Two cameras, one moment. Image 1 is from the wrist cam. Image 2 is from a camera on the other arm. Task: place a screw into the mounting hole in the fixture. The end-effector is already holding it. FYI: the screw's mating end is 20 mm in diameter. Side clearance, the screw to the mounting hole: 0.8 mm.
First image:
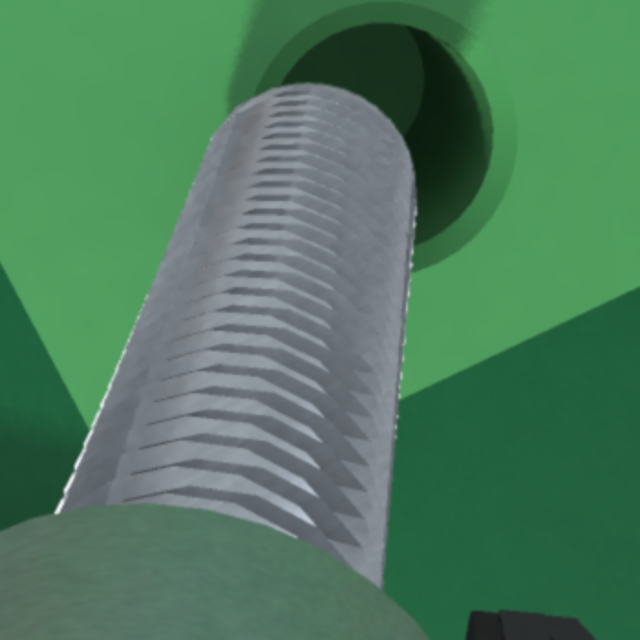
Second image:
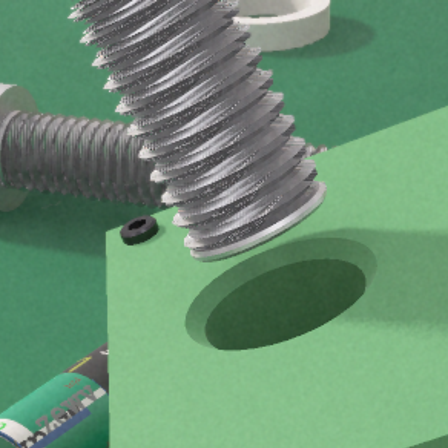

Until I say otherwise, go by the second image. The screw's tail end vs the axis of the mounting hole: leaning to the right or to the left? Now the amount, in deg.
5° left
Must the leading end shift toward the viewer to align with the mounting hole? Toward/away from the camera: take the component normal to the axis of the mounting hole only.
yes
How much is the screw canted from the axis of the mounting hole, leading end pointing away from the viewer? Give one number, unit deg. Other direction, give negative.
-11
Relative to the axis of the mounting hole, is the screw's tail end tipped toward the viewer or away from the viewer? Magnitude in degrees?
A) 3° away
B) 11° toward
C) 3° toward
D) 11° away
D
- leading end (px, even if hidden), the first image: (309, 185)
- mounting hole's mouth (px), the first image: (381, 142)
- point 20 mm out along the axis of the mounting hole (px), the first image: (401, 170)
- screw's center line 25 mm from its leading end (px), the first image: (285, 283)
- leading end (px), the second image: (260, 226)
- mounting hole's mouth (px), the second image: (279, 292)
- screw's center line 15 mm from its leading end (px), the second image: (209, 122)
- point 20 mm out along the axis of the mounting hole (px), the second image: (226, 154)
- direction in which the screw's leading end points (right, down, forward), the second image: [0.46, 0.83, 0.30]
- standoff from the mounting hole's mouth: 5.9 mm
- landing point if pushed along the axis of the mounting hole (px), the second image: (275, 265)
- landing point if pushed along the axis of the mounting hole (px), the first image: (306, 176)
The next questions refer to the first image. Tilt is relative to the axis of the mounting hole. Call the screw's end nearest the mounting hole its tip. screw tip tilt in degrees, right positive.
7
